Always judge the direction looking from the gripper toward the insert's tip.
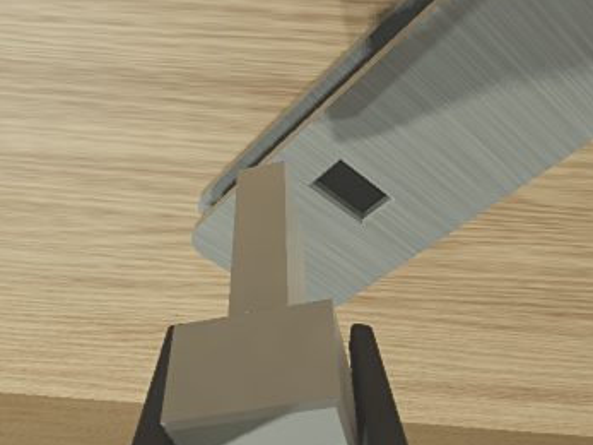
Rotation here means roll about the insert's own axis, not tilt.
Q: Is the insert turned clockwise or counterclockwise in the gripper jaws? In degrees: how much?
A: counterclockwise, 14°

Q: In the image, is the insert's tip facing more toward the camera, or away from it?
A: away

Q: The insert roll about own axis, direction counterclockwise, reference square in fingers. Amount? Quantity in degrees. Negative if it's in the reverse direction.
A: +14
